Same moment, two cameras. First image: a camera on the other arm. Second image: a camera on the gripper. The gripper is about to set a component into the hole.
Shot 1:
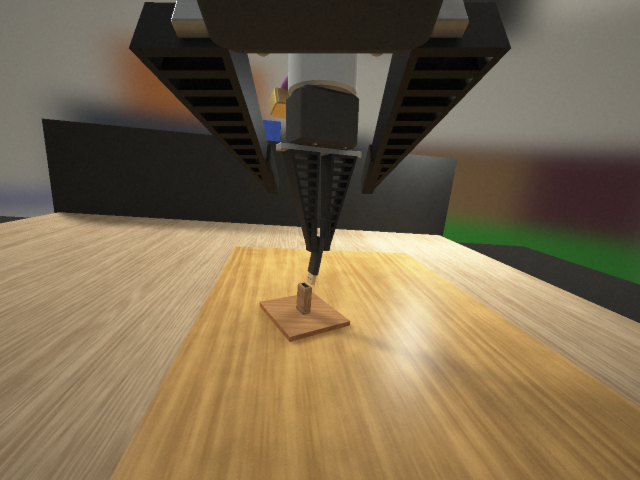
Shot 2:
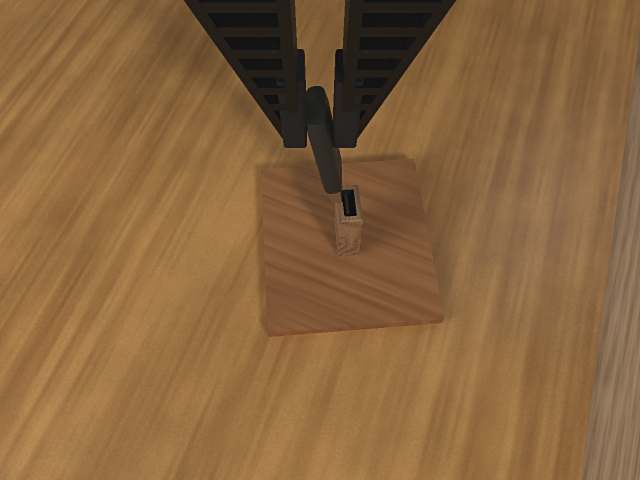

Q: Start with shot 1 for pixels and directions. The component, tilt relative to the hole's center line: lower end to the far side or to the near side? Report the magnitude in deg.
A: 5 degrees to the near side
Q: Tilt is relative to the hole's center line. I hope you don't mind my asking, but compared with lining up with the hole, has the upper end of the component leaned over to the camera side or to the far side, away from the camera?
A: Far side
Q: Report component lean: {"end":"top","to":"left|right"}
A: {"end":"top","to":"right"}
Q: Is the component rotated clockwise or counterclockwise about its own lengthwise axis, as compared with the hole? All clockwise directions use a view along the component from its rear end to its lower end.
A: Clockwise
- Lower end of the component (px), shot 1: (310, 283)
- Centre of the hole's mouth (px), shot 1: (304, 285)
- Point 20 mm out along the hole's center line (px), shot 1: (306, 268)
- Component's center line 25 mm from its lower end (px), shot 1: (314, 262)
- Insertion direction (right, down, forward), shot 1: [-0.08, 0.97, 0.23]
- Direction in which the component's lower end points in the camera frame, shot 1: [-0.20, 0.97, 0.14]
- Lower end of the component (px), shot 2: (336, 190)
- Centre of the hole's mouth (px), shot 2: (349, 202)
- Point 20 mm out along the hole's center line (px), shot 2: (351, 175)
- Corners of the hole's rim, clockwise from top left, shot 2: (341, 190), (353, 189), (357, 215), (344, 216)
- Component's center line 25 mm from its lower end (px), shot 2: (328, 155)
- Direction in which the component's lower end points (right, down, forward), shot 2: [0.16, 0.43, 0.89]
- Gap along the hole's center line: 0.33 cm
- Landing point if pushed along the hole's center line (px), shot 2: (336, 194)
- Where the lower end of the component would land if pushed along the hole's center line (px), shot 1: (310, 286)
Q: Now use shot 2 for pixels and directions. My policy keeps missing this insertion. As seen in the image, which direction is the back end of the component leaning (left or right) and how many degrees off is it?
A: Left, 8 degrees
